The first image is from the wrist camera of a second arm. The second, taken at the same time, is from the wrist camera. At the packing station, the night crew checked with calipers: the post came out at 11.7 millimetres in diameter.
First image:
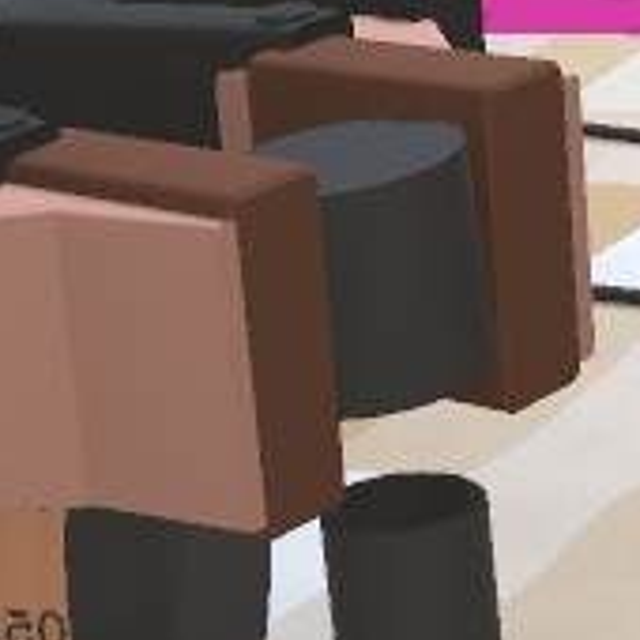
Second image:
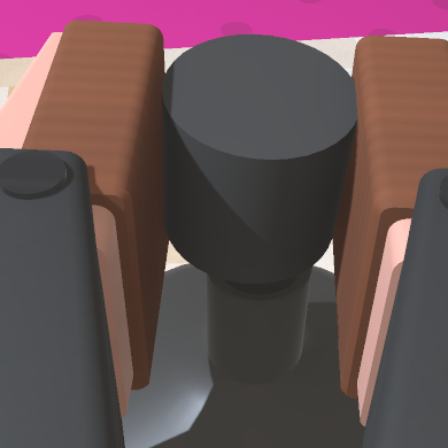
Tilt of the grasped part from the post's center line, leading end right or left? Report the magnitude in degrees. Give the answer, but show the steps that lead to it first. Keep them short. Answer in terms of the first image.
Leading end at (375, 375)
10 mm back along its center line: (352, 238)
If it were straight, that would be at (360, 237)
The difference has a component of 8.3 px left
At about 14.8 px/mm, that's 8.3 / 14.8 = 0.6 mm
Its rear end leans asin(0.6 / 10) = 3° that way, so its leading end points right
Answer: 3° right

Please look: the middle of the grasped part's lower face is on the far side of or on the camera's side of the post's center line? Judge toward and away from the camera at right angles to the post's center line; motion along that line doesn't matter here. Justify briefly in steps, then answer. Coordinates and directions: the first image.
The first image: leading end at (375, 375), post at (402, 501)
The second image: leading end at (249, 219), post at (259, 261)
Let g be the gap along the axis, d the offset away from the first image's camera, and s the offset to the right in the first image
s ≈ -0.9 mm
In the first image it looks 8.9 mm out along the axis: 0.93 g + 0.37 d = 8.9
In the second image it looks 4.1 mm out along the axis: 0.68 g - 0.5 d + 0.53 s = 4.1
Solving: g = 8.6 mm, d = 2.5 mm
Answer: Far side

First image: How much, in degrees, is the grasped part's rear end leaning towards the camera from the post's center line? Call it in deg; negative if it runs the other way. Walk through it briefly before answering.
If it were straight, the grasped part would be seen about 71° from end-on
It's seen about 70° from end-on
Its rear end leans 71 - 70 = 1° towards the camera, so its leading end points away from the camera
Answer: 1

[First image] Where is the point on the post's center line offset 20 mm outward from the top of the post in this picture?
(373, 225)

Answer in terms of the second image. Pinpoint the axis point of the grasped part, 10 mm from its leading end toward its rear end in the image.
(256, 143)

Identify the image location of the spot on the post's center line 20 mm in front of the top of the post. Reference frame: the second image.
(266, 112)

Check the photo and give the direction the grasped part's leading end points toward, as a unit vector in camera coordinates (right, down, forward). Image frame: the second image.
[-0.09, 0.64, 0.76]

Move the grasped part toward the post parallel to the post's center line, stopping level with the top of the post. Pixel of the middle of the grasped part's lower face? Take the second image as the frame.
(247, 277)

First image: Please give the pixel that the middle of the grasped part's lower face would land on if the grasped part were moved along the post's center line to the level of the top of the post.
(387, 490)

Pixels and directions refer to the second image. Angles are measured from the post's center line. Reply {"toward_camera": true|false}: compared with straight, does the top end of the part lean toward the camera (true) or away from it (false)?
{"toward_camera": true}

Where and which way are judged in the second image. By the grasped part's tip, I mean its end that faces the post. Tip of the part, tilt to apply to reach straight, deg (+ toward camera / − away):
2°
